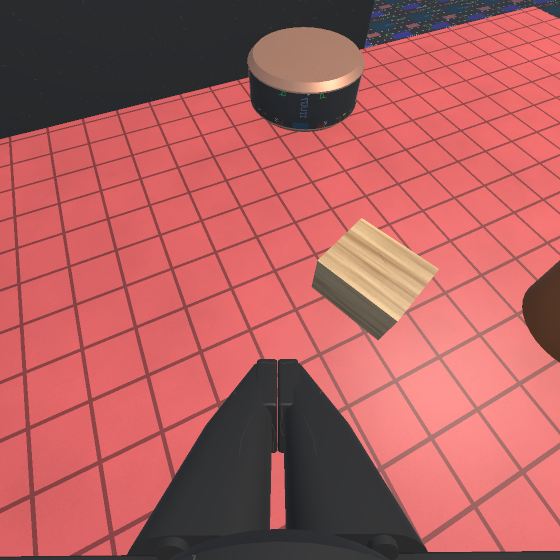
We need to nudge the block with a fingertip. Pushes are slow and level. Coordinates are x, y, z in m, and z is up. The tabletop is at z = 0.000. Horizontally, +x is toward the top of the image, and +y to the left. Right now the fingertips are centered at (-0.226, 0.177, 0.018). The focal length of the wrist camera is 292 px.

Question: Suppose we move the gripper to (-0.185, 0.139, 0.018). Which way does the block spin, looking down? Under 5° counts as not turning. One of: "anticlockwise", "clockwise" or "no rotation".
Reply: no rotation

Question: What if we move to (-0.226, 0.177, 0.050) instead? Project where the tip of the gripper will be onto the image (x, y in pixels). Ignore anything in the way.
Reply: (277, 362)
